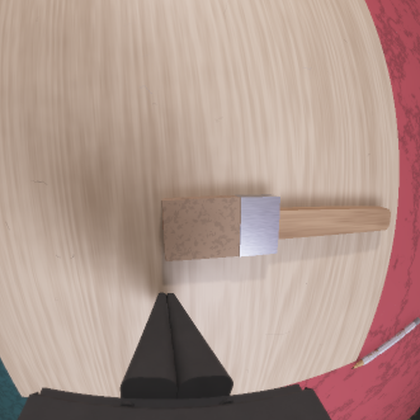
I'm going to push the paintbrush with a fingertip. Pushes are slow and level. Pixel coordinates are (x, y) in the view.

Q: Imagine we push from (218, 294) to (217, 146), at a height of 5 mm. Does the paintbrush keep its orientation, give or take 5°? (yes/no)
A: no
